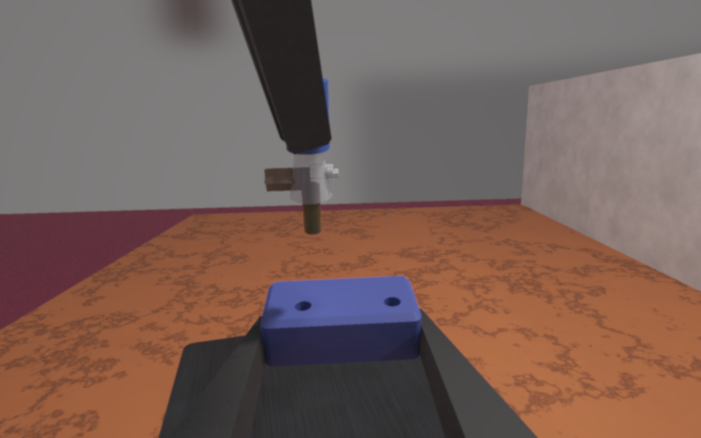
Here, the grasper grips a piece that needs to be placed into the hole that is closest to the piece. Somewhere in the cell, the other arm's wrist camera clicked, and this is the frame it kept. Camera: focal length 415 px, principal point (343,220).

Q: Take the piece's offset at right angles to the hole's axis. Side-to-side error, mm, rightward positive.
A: 4.7 mm
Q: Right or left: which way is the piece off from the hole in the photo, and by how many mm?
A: Right, 4.7 mm
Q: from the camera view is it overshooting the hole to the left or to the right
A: to the right
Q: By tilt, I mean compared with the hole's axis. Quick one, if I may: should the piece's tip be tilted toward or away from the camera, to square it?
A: Toward
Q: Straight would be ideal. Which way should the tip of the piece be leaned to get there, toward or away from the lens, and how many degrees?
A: Toward the lens, 4°
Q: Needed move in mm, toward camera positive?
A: -1.4 mm
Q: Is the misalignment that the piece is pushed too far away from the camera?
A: No
